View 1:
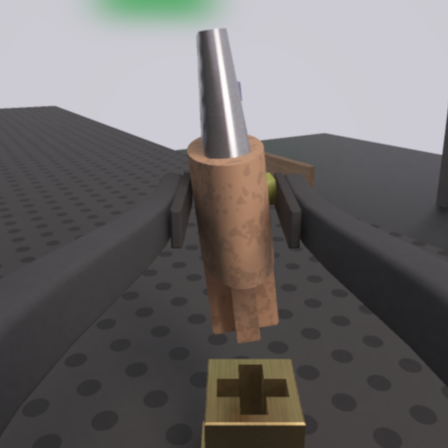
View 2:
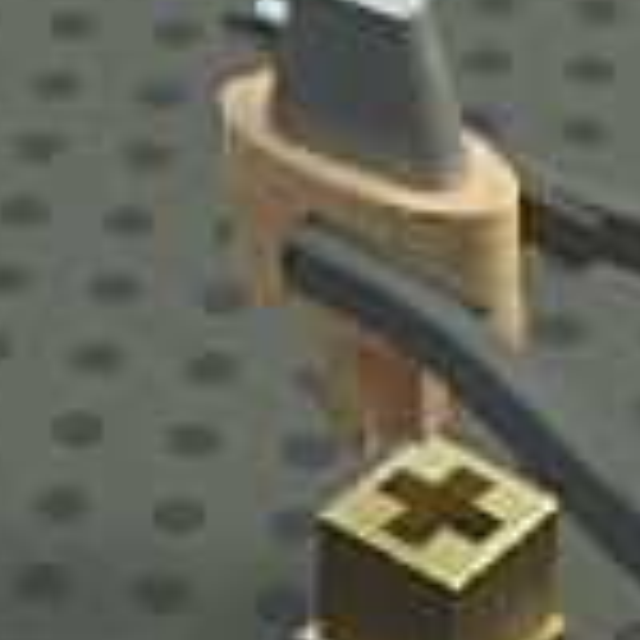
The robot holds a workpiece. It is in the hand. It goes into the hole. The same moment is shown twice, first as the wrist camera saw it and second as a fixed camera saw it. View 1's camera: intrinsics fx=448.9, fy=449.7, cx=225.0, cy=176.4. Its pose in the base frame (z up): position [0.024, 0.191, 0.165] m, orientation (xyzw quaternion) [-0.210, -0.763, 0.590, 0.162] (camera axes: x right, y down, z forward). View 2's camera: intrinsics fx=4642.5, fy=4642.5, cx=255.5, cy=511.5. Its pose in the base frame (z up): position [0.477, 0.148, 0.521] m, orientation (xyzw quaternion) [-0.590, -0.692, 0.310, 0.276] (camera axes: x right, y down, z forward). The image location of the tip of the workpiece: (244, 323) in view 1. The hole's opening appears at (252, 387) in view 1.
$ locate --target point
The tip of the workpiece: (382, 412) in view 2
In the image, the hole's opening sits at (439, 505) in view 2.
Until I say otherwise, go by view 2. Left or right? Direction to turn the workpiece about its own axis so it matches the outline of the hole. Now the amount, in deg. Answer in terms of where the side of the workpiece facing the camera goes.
5° left
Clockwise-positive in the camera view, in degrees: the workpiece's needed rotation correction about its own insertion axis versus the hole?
5°
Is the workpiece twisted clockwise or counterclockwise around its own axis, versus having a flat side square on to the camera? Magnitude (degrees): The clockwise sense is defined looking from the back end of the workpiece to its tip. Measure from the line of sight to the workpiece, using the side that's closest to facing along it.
35° clockwise
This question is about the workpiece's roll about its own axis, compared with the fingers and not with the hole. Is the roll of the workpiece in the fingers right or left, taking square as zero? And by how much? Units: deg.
5° right
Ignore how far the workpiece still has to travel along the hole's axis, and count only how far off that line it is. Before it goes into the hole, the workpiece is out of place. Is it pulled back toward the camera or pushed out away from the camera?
Pushed out
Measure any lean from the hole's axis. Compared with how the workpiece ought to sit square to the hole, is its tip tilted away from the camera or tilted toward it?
Away from the camera
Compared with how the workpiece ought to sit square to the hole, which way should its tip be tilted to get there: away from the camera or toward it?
Toward it
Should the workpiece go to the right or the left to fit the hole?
It should go to the right.
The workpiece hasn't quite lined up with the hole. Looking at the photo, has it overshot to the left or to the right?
It has overshot to the left.
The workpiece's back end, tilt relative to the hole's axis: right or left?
Left
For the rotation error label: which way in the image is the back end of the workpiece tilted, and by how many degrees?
Left, 4°
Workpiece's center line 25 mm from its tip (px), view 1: (235, 242)
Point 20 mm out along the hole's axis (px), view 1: (253, 322)
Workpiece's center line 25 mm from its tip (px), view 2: (375, 287)
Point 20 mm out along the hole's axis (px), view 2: (445, 400)
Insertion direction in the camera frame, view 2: [-0.02, 0.76, 0.65]
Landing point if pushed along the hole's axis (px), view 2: (379, 482)
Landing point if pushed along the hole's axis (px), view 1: (244, 363)
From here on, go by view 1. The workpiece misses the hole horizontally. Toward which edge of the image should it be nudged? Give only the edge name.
right
